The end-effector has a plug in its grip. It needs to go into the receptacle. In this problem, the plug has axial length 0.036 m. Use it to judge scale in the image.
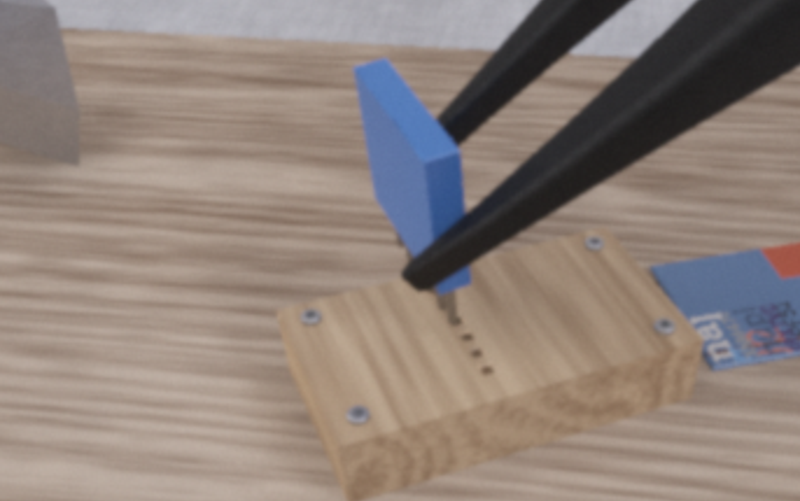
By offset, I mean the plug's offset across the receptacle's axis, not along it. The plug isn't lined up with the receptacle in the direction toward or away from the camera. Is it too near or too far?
Too far

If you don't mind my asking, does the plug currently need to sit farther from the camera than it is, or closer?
closer

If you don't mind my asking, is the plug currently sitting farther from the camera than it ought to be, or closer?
farther

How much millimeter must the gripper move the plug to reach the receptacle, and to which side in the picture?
6.2 mm to the right

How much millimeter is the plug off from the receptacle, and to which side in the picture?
6.2 mm to the left

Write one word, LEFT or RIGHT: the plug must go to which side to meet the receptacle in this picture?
RIGHT

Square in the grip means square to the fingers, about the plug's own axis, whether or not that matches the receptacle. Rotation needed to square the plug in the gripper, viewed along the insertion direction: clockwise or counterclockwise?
Clockwise

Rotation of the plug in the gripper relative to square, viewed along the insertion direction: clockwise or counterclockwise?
Counterclockwise

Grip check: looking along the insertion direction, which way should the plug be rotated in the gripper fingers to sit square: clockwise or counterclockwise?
Clockwise

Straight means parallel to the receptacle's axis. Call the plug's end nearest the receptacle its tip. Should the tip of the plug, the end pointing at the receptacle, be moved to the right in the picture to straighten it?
No

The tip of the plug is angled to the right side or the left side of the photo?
It is angled to the right side.

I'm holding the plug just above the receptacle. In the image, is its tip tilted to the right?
Yes

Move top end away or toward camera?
away

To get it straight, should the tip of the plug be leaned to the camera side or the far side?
Lean it 3° to the camera side.

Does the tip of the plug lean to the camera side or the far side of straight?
It leans to the far side, by 3°.
